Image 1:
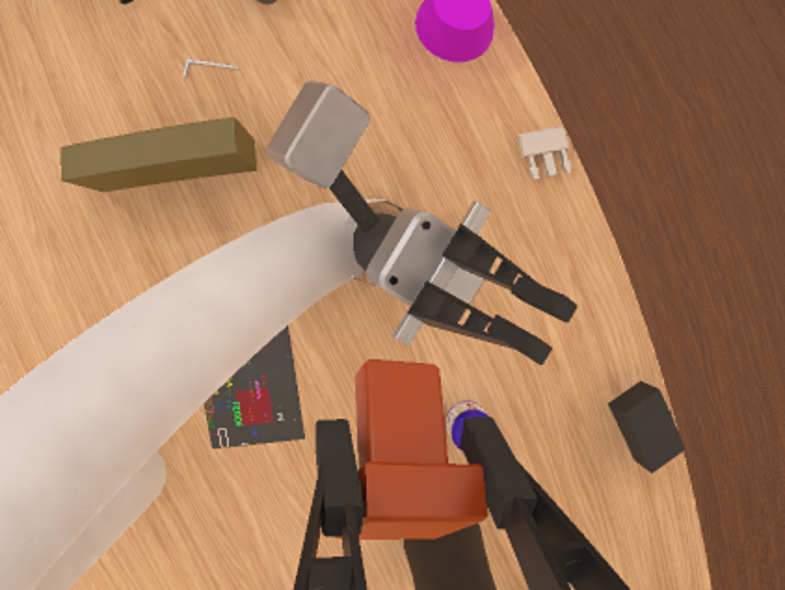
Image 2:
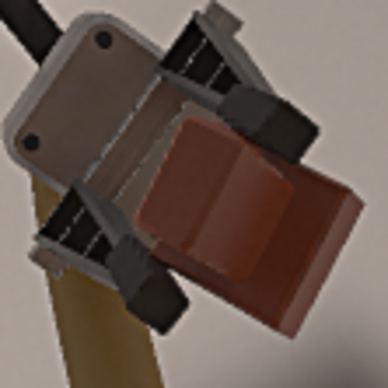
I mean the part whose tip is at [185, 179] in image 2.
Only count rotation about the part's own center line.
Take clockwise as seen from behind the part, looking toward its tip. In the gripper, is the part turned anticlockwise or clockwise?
clockwise
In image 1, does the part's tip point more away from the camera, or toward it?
away
